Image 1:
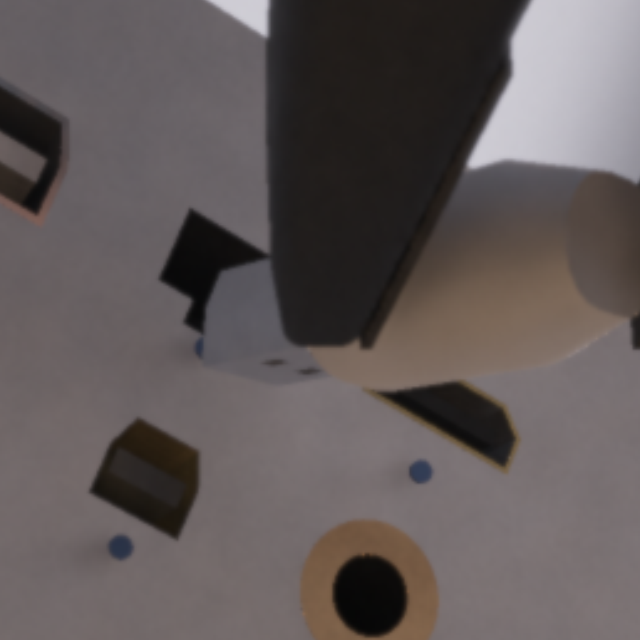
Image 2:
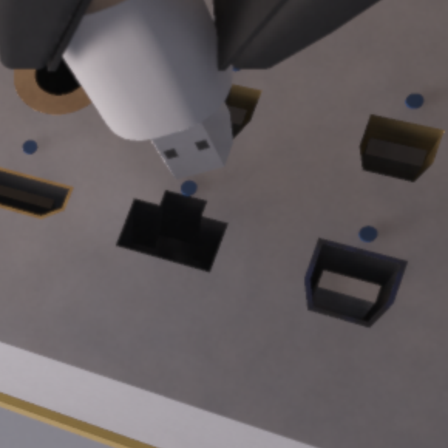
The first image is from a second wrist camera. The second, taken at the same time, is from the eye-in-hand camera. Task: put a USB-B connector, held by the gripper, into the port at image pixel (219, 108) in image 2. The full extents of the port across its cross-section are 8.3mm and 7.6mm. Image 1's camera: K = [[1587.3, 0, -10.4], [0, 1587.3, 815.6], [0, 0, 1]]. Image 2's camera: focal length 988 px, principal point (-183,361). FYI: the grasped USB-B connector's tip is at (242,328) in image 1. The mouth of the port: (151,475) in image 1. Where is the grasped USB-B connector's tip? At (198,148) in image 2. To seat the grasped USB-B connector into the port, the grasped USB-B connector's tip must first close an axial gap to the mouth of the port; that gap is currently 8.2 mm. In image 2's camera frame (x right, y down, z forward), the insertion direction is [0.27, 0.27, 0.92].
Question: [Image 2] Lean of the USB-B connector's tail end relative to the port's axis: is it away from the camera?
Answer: yes
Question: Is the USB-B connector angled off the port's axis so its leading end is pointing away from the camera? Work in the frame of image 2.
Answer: no
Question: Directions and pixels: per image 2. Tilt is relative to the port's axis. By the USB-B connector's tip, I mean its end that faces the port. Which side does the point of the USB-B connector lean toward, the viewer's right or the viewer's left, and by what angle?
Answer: The viewer's right, 20°
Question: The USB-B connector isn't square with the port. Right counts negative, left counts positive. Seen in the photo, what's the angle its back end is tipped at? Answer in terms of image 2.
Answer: 20°
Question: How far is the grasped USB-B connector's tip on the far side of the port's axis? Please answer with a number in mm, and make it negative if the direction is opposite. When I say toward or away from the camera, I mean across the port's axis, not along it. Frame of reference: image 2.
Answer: -10.3
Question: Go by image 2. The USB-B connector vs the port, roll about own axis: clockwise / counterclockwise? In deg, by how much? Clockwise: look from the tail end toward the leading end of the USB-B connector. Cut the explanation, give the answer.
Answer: counterclockwise, 23°
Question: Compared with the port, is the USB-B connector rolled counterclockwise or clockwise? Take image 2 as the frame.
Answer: counterclockwise
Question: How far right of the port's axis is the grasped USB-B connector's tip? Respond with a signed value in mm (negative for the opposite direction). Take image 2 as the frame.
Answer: -1.6
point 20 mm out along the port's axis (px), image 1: (260,399)
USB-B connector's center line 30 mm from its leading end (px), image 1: (586,251)
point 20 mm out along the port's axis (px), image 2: (237,17)
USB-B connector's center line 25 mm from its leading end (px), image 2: (128,21)
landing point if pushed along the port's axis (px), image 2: (192,178)
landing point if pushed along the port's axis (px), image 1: (199,364)
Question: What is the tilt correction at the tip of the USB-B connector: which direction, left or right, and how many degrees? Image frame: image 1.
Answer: Right, 19°
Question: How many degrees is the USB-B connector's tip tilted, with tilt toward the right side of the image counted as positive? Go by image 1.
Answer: -19°
